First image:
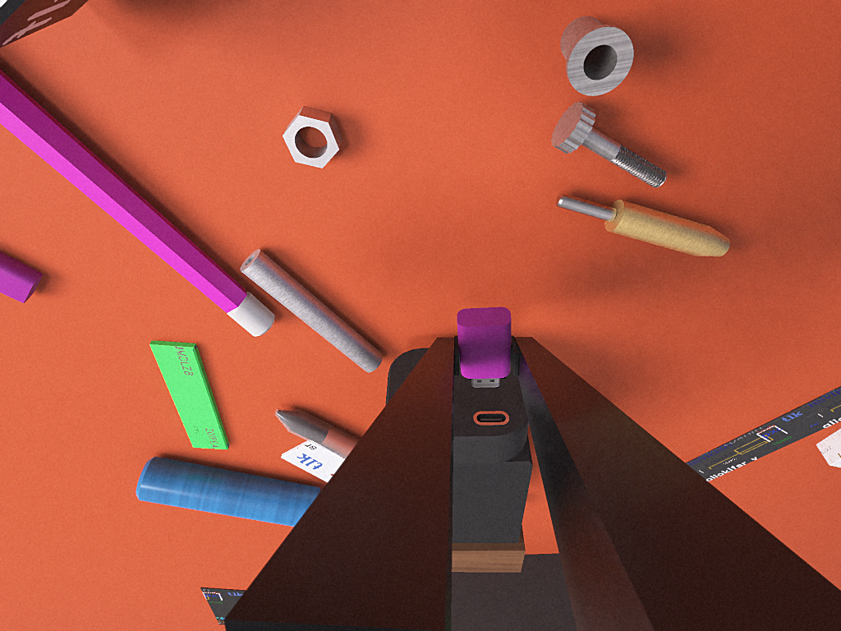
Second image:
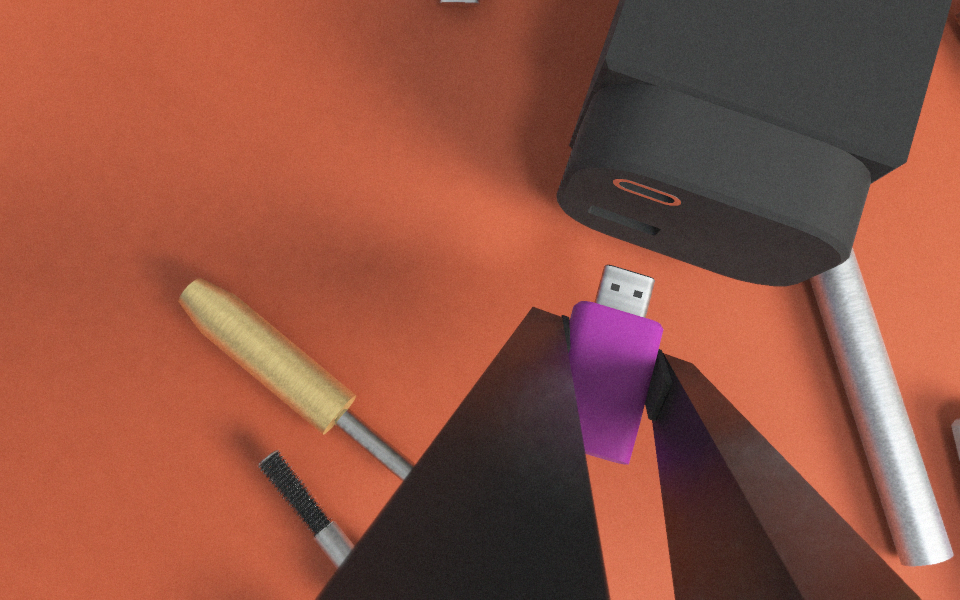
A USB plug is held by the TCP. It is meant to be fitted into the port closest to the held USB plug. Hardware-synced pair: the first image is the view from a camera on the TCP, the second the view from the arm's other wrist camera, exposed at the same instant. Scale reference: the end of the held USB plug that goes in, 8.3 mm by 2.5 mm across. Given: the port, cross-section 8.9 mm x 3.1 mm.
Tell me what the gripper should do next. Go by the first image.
Tilt the USB plug's rear end 3° to the right and 2° away from the viewer, pivoting on its tip. Move the USB plug 2.3 mm to the right and 3.2 mm toward the viewer. Then guide it straight in.
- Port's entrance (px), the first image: [491, 418]
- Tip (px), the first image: [485, 384]
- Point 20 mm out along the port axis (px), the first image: [494, 375]
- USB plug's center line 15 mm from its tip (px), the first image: [484, 351]
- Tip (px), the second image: [629, 272]
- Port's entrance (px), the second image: [646, 192]
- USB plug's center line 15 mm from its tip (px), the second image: [605, 364]
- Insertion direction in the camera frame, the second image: [0.33, -0.93, 0.16]
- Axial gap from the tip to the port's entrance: 12.0 mm
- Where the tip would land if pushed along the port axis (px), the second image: [652, 202]
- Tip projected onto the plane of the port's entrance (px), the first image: [484, 408]
